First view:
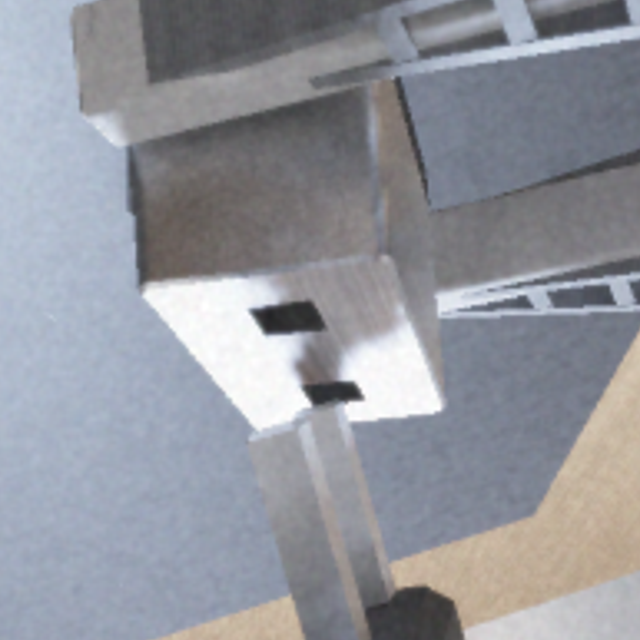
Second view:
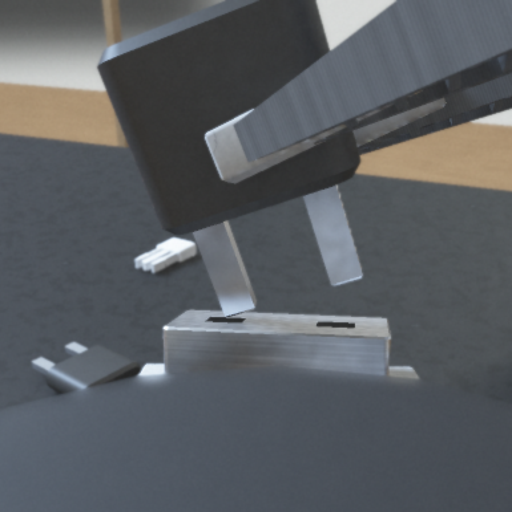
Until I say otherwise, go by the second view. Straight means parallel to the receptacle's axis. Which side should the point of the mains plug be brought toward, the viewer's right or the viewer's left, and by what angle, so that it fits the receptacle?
The viewer's left, 20°
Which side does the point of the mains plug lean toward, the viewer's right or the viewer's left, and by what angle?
The viewer's right, 20°
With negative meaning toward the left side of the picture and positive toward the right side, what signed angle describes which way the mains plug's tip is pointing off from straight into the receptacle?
+20°
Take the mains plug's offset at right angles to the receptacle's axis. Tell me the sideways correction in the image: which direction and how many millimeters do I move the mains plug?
Left, 2.6 mm
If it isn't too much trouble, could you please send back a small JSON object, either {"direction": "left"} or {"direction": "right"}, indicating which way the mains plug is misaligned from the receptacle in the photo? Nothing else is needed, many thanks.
{"direction": "right"}
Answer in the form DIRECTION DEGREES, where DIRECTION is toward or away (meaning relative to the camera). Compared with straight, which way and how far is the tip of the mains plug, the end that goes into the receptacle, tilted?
away 7
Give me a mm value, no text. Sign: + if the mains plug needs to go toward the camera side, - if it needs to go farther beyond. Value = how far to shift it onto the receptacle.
0.9
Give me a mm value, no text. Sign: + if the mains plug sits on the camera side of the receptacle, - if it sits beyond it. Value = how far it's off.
-0.9
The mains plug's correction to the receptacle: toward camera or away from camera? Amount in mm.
Toward camera, 0.9 mm.
